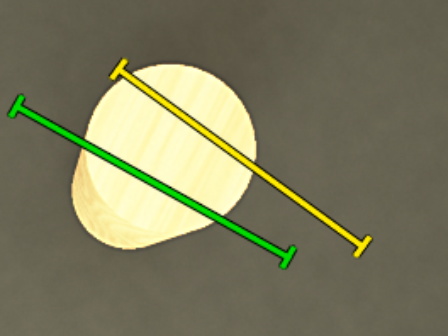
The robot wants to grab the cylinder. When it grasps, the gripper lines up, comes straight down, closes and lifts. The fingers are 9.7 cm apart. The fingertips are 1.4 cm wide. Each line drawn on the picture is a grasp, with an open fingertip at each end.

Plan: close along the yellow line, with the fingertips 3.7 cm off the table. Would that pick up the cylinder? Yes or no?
No
